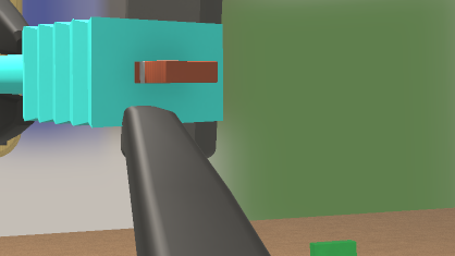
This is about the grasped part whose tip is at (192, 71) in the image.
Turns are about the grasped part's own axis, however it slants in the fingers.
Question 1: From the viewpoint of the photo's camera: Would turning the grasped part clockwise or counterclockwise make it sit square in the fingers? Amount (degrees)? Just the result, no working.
counterclockwise, 2°
